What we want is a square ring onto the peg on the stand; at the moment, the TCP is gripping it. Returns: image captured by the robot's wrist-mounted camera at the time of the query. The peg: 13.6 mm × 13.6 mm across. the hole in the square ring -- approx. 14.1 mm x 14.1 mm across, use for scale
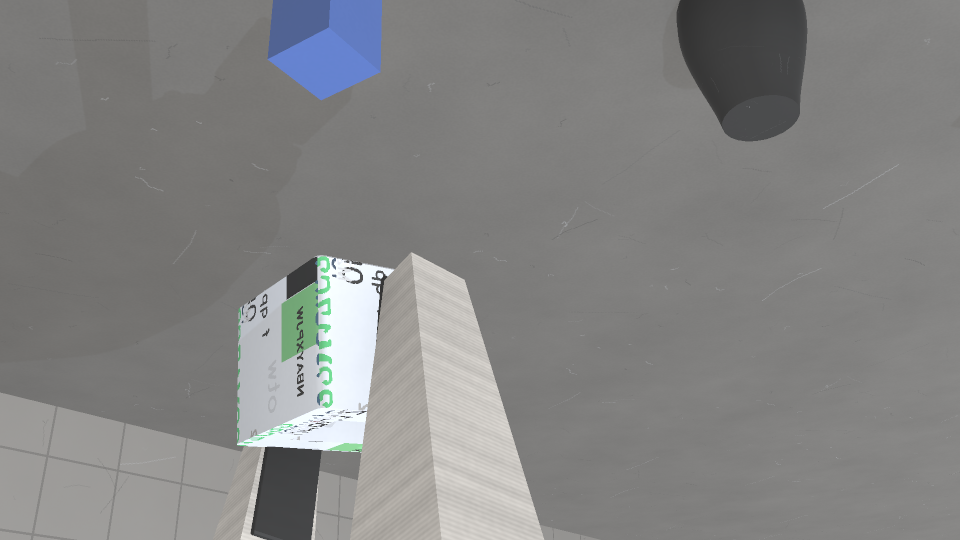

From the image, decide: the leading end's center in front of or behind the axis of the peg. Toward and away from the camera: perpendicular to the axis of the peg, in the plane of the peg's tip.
behind
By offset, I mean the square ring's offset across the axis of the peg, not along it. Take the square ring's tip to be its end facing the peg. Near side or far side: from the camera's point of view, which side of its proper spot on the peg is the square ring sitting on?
Far side
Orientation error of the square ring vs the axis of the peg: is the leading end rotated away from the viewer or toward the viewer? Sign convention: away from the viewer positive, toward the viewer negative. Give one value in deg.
-7
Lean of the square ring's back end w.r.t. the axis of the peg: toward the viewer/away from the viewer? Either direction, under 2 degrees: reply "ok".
away
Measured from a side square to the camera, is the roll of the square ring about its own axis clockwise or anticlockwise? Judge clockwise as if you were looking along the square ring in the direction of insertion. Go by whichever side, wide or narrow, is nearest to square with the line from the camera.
clockwise
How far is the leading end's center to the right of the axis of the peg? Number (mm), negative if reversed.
+5.9
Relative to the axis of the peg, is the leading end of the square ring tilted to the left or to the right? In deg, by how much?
4 degrees left
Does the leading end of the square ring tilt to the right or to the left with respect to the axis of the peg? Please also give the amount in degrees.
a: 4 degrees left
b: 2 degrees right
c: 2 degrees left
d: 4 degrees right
a
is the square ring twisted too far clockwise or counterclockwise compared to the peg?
counterclockwise
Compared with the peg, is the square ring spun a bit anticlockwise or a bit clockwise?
anticlockwise
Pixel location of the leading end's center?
(350, 295)
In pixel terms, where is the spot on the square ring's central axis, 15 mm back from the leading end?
(353, 388)
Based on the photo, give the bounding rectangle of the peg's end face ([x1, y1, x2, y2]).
[267, 27, 380, 100]
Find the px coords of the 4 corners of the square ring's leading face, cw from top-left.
(235, 308), (317, 253), (468, 282), (377, 329)
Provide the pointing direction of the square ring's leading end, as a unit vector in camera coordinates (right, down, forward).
[-0.08, -0.93, 0.35]
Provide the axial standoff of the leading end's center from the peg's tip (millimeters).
40.8
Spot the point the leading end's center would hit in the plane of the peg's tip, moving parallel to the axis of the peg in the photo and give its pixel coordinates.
(357, 90)
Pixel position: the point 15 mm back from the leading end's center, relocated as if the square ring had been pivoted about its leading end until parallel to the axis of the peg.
(347, 385)
